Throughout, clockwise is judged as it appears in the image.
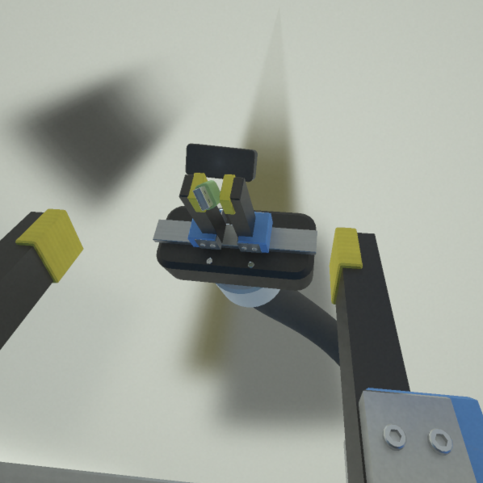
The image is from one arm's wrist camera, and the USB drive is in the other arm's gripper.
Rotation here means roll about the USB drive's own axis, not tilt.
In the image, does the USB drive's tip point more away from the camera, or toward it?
toward
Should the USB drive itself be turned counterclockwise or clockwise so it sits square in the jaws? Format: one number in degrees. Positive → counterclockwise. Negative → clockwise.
-26
